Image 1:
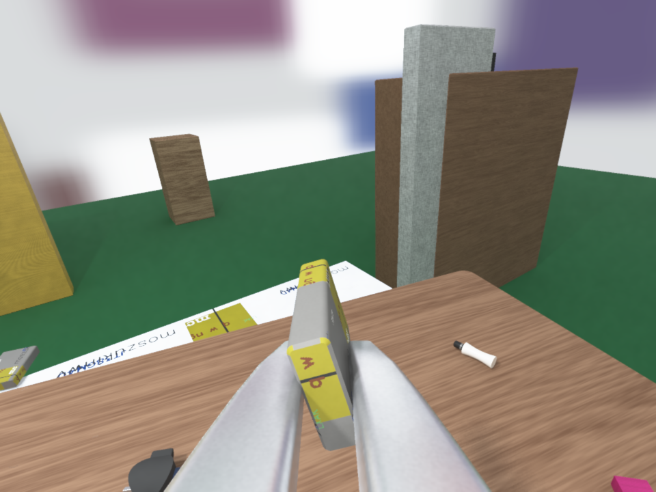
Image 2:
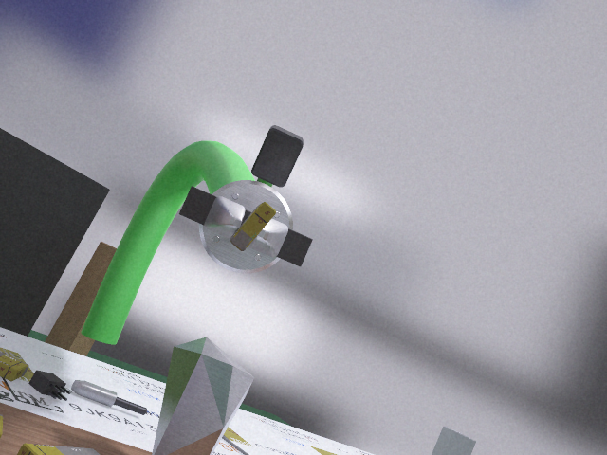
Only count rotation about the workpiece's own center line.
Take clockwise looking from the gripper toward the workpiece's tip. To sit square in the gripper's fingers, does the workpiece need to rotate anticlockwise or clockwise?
Clockwise

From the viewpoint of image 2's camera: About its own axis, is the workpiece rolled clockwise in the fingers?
Yes
